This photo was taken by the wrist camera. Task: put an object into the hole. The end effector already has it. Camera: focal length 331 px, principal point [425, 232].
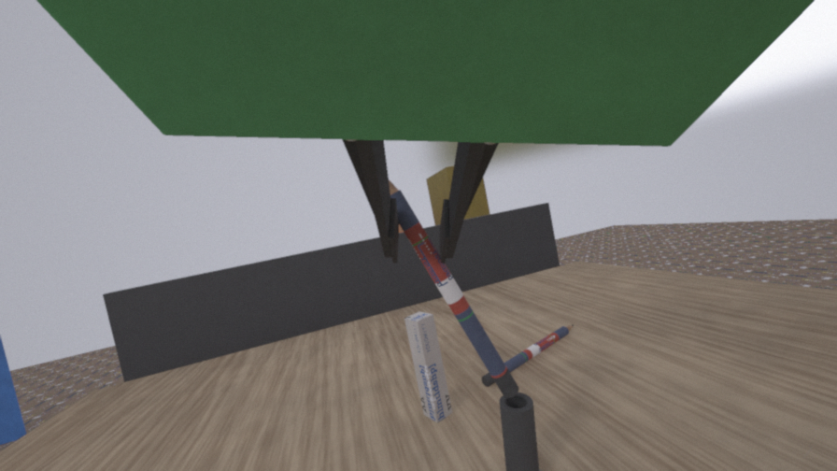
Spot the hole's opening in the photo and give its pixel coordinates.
[516, 401]
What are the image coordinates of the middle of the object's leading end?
[511, 392]
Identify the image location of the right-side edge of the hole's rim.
[526, 401]
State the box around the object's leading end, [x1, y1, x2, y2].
[505, 387, 518, 398]
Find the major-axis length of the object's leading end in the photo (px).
14 px
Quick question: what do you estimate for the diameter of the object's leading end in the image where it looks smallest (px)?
9 px
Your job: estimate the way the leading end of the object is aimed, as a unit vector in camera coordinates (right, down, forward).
[0.51, 0.85, 0.10]
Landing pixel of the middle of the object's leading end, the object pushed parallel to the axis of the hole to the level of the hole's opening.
[512, 401]
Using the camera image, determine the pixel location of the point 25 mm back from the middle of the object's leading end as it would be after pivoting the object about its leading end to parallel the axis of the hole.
[507, 348]
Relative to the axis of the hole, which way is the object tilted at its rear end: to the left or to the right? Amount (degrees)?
left, 23°
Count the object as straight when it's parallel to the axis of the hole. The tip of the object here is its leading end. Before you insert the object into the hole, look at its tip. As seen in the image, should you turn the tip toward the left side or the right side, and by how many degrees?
The left side, 23 degrees
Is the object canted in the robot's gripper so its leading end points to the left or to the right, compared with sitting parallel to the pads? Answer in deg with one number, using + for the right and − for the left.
32
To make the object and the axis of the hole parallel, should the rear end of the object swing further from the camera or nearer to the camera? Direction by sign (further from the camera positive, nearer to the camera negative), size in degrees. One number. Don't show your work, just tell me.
6
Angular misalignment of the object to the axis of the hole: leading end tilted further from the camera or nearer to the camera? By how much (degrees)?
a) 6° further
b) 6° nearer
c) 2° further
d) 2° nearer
a
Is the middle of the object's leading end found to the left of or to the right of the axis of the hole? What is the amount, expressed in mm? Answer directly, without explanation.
left, 1.8 mm
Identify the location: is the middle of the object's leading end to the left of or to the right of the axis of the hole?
left
